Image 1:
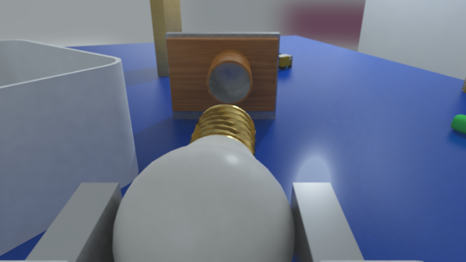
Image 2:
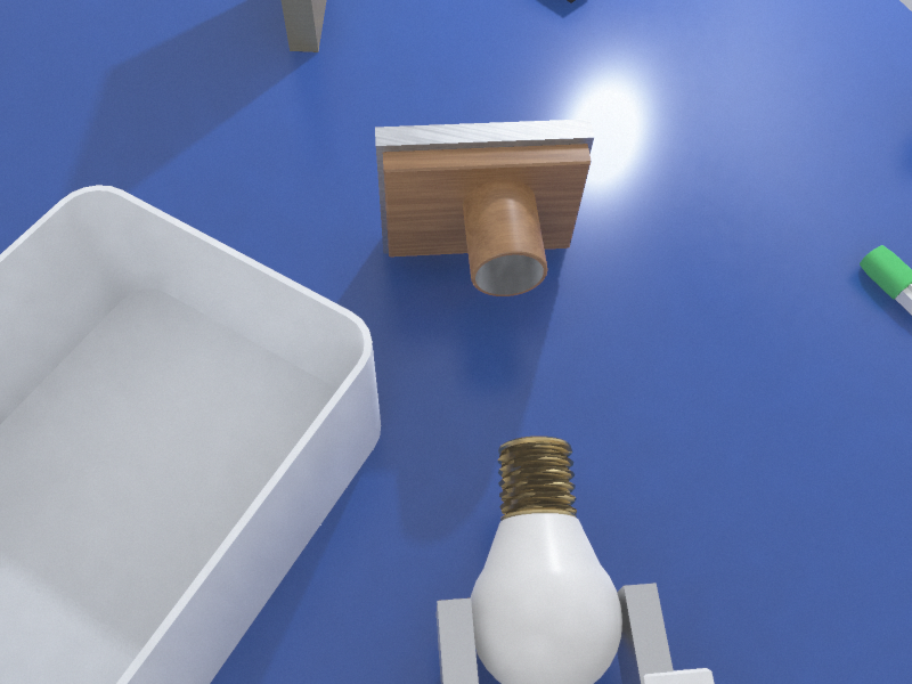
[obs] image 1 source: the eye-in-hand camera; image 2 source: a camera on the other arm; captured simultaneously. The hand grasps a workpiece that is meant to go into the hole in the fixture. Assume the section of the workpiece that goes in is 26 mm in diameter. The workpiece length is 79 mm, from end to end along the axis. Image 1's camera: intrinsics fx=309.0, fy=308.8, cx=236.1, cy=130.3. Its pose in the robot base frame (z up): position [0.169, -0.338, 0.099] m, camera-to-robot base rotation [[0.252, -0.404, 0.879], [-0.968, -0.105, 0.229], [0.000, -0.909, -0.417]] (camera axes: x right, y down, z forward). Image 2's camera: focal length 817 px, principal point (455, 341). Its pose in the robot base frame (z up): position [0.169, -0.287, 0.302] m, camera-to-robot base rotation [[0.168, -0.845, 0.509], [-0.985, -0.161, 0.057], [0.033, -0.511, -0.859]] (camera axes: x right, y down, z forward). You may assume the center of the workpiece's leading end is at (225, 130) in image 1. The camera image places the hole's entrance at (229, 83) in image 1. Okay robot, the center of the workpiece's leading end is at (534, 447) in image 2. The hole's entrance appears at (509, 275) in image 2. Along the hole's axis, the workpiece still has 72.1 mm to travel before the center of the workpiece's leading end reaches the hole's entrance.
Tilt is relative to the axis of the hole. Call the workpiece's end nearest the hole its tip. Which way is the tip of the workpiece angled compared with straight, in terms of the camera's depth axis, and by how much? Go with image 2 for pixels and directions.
Toward the camera, 5°
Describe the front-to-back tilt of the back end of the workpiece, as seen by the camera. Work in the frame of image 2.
Leaning away from the camera
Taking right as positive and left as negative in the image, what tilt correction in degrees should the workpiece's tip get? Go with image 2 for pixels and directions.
-5°
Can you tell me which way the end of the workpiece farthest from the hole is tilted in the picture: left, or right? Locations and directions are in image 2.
Left
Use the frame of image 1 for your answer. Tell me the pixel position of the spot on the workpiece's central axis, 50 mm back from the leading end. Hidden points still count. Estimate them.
(209, 215)
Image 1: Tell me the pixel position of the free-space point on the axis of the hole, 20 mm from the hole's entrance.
(228, 93)
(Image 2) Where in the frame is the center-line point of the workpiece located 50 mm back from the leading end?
(543, 598)
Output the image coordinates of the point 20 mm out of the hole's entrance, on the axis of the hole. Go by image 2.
(515, 319)
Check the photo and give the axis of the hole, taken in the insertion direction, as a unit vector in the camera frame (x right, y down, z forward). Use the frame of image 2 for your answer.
[-0.09, -0.86, 0.51]
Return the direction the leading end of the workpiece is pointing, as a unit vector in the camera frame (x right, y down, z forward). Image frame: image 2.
[-0.02, -0.90, 0.43]
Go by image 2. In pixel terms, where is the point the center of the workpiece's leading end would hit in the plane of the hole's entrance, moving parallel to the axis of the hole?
(509, 275)
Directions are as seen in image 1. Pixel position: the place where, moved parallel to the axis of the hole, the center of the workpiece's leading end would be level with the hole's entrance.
(229, 83)
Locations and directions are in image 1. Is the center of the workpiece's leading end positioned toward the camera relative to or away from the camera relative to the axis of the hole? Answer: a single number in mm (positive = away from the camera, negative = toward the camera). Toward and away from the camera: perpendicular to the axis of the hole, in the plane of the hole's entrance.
-0.1
